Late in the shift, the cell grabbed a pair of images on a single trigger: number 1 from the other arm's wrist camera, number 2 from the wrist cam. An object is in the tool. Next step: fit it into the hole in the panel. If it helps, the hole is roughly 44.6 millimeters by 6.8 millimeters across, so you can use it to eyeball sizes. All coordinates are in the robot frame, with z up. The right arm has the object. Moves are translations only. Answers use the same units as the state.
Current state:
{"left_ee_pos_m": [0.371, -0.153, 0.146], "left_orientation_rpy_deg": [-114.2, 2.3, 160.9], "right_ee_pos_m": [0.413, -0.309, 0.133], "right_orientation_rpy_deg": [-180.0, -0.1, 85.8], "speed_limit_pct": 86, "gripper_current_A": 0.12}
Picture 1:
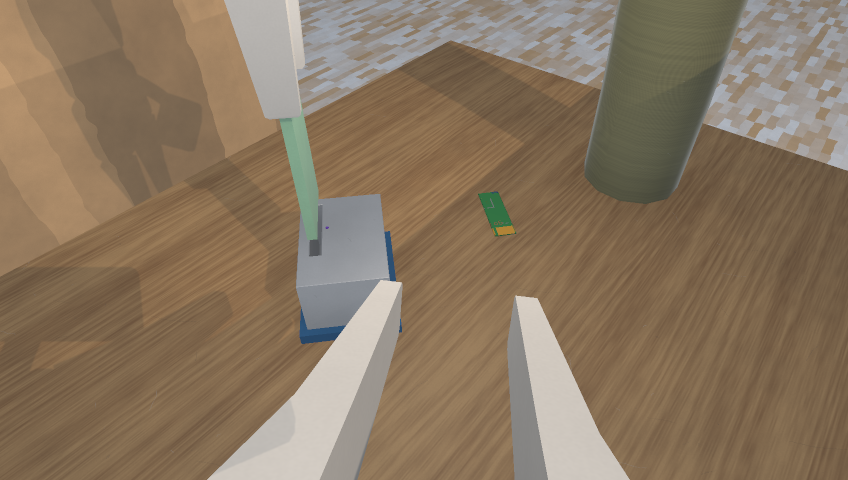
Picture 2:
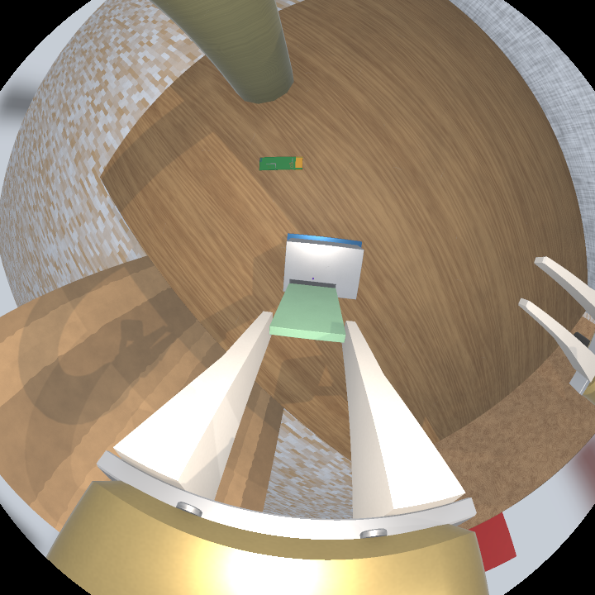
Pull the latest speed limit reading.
86%
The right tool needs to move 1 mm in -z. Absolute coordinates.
[0.413, -0.309, 0.132]
